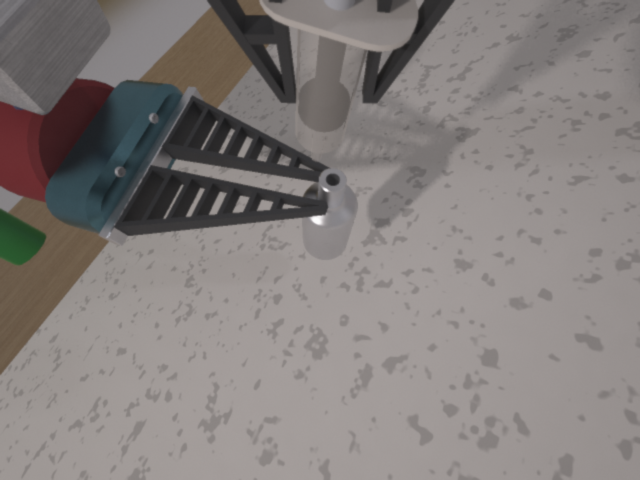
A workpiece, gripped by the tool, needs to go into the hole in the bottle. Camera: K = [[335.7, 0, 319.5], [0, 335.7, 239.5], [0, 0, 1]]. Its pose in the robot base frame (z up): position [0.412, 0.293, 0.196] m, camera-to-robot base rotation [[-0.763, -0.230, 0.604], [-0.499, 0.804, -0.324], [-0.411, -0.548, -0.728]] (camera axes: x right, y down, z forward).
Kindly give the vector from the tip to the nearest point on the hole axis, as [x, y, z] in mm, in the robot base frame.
[-7.1, -0.2, -4.1]
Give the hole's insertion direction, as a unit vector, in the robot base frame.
[0.51, 0.00, -0.86]
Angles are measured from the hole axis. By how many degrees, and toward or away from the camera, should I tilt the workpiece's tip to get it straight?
4.6 degrees, toward the camera.
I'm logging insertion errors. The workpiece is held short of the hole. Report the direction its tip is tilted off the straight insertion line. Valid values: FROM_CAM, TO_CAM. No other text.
FROM_CAM
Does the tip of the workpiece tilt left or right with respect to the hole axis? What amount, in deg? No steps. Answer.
3.3° left
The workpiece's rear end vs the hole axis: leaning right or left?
right
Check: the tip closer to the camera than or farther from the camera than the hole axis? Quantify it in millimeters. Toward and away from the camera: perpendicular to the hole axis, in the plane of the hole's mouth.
3.3 mm farther
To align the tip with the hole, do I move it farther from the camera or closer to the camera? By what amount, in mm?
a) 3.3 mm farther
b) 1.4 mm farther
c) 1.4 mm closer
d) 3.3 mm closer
d
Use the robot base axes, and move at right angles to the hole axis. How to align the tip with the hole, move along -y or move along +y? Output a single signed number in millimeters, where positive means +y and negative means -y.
-0.2
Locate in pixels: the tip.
x=316, y=157
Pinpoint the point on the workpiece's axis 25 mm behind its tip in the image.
x=321, y=117
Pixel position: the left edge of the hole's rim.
x=325, y=179
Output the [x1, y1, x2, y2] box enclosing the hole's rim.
[325, 173, 340, 186]
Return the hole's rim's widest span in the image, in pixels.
15
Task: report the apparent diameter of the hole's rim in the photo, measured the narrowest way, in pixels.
13
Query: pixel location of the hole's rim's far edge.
x=333, y=173
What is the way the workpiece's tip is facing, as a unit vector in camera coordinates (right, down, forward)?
[-0.08, 0.28, 0.96]
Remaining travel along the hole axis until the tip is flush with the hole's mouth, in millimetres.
10.3 mm
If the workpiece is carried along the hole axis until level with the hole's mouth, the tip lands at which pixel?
x=315, y=171
